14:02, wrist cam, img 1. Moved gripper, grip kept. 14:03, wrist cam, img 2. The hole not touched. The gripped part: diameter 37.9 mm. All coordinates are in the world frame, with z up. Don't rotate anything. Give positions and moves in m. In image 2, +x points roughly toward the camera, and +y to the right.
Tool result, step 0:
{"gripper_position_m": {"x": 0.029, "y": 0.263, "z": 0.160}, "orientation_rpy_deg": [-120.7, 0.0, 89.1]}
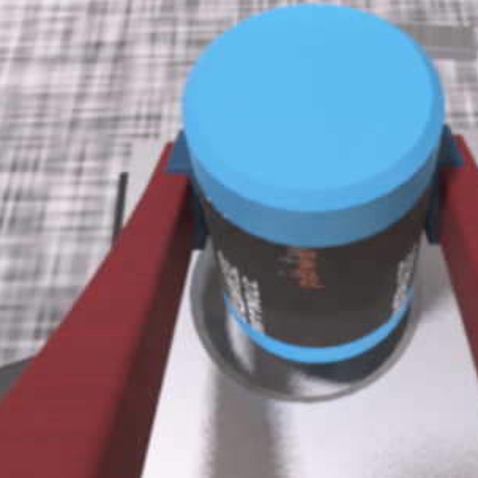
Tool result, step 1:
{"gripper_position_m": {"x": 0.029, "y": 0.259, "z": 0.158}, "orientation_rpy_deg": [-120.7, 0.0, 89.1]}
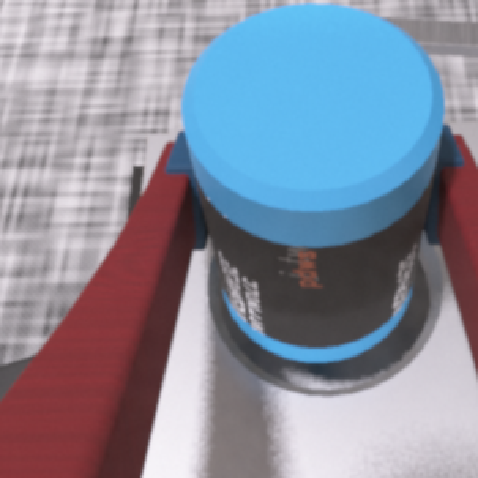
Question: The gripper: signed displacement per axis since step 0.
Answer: {"x": 0.000, "y": -0.004, "z": -0.002}
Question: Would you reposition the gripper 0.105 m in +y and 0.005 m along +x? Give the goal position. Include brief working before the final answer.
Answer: Now at {"x": 0.029, "y": 0.259, "z": 0.158}
Move by {"x": 0.005, "y": 0.105, "z": 0.000}
x: 0.029 + 0.005 = 0.034
y: 0.259 + 0.105 = 0.364
z: 0.158 + 0.000 = 0.158
Final answer: {"x": 0.034, "y": 0.364, "z": 0.158}
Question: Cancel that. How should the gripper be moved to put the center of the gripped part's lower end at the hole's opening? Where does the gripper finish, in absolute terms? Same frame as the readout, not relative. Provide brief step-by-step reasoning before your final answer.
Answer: Now at {"x": 0.029, "y": 0.259, "z": 0.158}
Move by {"x": 0.001, "y": 0.001, "z": 0.000}
x: 0.029 + 0.001 = 0.030
y: 0.259 + 0.001 = 0.260
z: 0.158 + 0.000 = 0.158
Final answer: {"x": 0.030, "y": 0.260, "z": 0.158}
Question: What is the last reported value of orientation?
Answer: [-120.7, 0.0, 89.1]
